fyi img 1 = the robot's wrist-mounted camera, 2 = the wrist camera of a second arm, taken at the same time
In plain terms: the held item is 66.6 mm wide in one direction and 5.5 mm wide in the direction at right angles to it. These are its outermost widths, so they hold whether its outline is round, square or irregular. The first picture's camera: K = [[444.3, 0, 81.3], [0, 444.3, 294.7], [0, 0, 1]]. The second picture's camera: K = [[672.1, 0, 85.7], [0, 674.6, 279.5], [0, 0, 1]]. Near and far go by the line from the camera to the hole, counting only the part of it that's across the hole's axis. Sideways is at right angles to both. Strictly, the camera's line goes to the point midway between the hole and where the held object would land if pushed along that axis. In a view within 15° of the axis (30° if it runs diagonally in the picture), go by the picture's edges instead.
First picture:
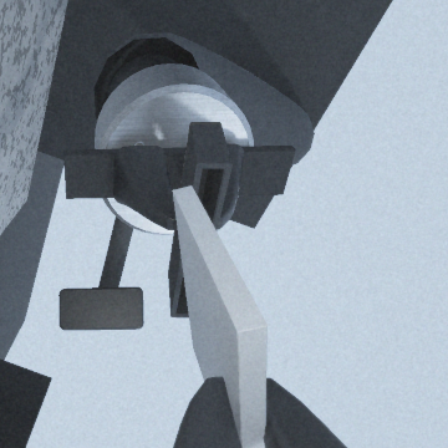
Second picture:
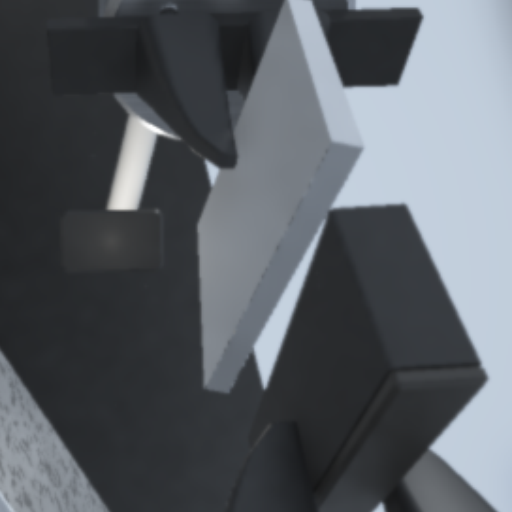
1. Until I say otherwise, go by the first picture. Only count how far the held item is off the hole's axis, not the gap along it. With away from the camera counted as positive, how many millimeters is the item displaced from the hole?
-3.1 mm
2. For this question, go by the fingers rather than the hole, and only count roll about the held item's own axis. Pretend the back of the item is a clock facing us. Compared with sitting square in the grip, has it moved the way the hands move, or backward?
It has moved backward, 12°.
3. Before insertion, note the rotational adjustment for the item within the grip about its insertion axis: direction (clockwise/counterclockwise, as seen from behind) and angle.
Clockwise, 12°
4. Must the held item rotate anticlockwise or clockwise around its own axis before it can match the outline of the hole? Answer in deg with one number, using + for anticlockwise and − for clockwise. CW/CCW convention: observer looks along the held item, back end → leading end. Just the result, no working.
-12
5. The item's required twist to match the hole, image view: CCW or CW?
CW
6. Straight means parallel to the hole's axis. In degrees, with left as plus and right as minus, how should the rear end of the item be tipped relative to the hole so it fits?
+9°
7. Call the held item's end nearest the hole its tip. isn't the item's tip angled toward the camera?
no
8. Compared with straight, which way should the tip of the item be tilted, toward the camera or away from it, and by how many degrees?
Toward the camera, 6°
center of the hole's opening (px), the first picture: (196, 253)
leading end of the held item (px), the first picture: (192, 278)
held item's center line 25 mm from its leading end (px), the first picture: (213, 330)
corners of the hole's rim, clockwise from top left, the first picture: (202, 169), (224, 169), (191, 315), (176, 314)
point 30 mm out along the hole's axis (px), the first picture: (204, 318)
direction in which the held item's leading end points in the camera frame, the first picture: [-0.05, -0.63, 0.78]
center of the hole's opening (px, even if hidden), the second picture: (308, 349)
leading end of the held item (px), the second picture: (270, 290)
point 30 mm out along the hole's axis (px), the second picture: (271, 222)
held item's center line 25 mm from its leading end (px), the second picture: (258, 209)
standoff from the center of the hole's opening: 0.0150 m
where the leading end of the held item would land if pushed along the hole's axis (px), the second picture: (288, 357)
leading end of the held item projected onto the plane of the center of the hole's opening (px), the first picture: (188, 248)
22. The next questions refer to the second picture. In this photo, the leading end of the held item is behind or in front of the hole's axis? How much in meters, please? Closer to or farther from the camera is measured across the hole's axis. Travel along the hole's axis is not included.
0.0013 m behind
